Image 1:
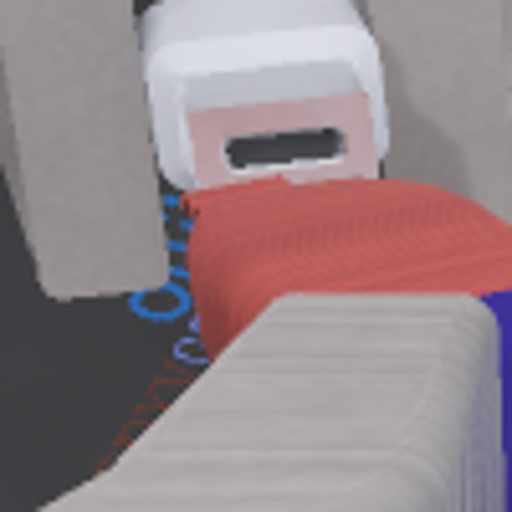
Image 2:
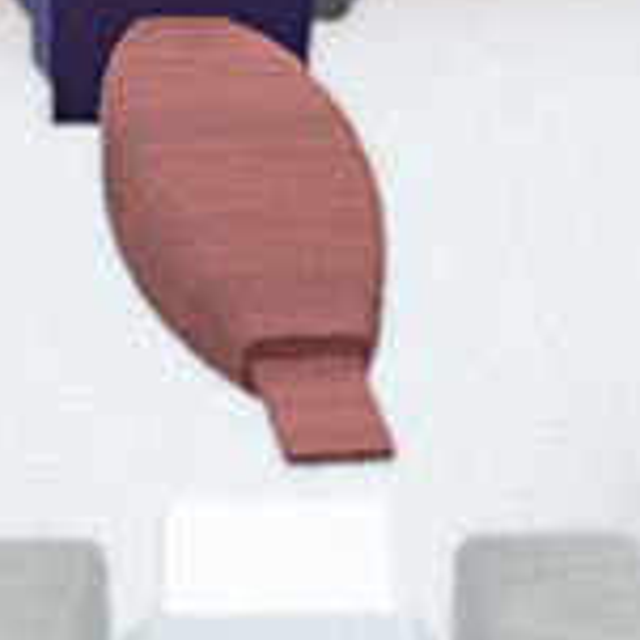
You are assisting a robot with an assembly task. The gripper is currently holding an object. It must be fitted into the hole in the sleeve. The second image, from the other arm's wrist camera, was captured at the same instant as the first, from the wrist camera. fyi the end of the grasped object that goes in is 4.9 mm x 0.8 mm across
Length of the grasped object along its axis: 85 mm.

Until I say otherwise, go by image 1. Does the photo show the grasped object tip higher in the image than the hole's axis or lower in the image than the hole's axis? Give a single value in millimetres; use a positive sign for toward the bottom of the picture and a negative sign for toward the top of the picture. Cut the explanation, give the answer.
0.3
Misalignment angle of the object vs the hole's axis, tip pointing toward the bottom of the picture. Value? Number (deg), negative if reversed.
1
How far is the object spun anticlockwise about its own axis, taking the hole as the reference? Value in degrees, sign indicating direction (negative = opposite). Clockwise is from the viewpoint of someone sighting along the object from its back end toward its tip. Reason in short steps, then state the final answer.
Across its tip, its midline runs from [180, 202] to [282, 182]
Matched to the hole, that would run from [180, 199] to [283, 184]
So it's rolled about 3° anticlockwise
Answer: 3
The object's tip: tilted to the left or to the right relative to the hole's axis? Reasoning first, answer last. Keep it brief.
Tip at [232, 192]
30 mm back along its center line: [396, 331]
If it were straight, that would be at [280, 355]
The difference has a component of 118.5 px to the right
At about 25.4 px/mm, that's 118.5 / 25.4 = 4.7 mm
Its back end leans asin(4.7 / 30) = 9° that way, so its tip points to the left
Answer: Left
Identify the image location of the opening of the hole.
[284, 149]
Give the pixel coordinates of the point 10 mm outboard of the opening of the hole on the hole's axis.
[301, 193]
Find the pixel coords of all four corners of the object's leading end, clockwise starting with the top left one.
[179, 193], [281, 173], [284, 190], [182, 210]
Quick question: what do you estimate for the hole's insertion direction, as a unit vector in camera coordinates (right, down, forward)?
[-0.24, -0.36, 0.90]
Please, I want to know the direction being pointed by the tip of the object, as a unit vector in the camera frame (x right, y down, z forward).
[-0.39, -0.33, 0.86]
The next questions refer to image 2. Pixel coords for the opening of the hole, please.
[273, 553]
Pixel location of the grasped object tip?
[341, 458]
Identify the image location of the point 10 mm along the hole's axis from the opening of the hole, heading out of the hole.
[268, 430]
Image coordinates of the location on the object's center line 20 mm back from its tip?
[259, 245]
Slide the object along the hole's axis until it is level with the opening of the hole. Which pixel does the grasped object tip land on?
[349, 554]
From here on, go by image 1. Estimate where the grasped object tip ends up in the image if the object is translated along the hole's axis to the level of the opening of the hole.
[222, 158]
